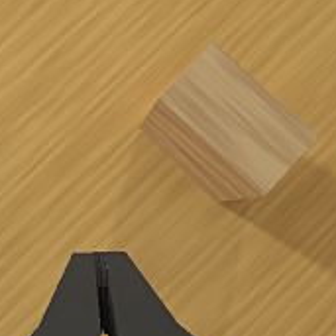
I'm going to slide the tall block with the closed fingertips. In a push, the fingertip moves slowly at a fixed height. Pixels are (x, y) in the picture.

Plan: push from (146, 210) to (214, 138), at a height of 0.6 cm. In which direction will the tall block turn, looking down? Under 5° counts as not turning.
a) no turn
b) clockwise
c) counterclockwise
c
